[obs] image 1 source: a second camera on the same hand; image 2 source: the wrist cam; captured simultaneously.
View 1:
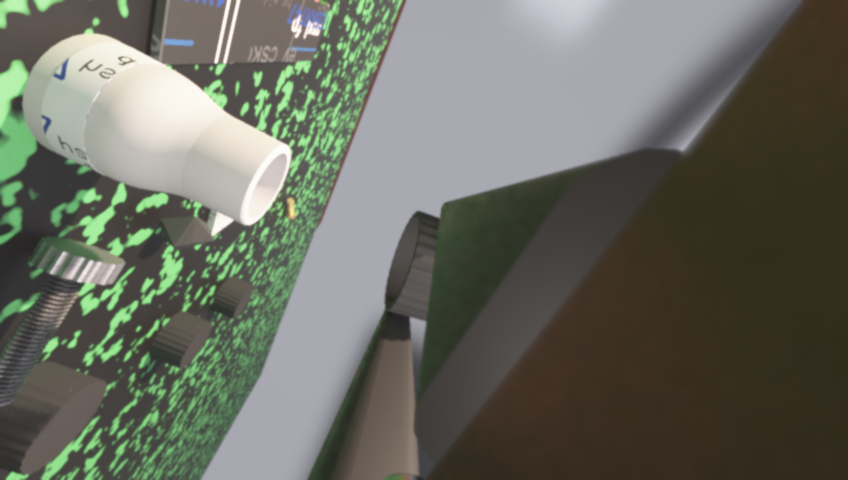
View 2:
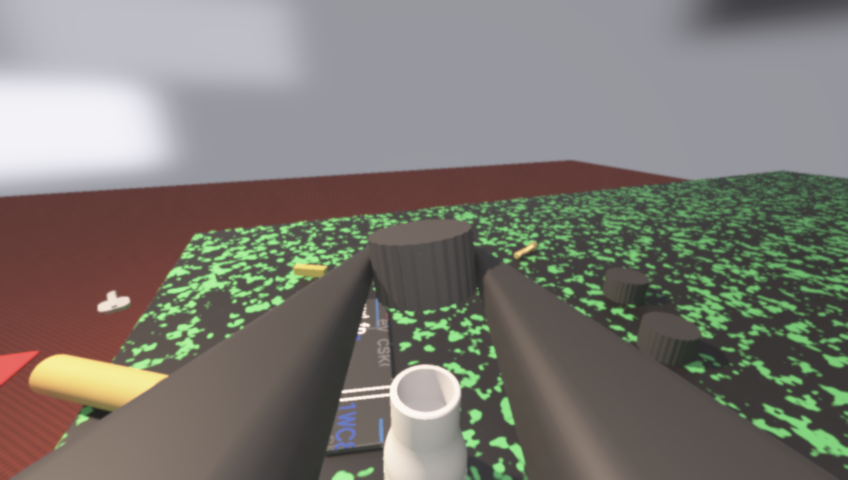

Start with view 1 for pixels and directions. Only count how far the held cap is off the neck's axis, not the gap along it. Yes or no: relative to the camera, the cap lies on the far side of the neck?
No
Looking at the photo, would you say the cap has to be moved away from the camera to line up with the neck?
Yes
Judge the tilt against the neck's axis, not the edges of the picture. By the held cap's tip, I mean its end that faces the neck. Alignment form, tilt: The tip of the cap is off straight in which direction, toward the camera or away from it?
The tip is off straight by 3.4° toward the camera.
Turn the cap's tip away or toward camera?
away
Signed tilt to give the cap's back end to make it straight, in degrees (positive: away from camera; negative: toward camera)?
-3.4°
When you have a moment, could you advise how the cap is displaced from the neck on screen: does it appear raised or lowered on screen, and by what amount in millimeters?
Lowered, 2.0 mm
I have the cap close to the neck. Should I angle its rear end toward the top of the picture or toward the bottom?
Bottom
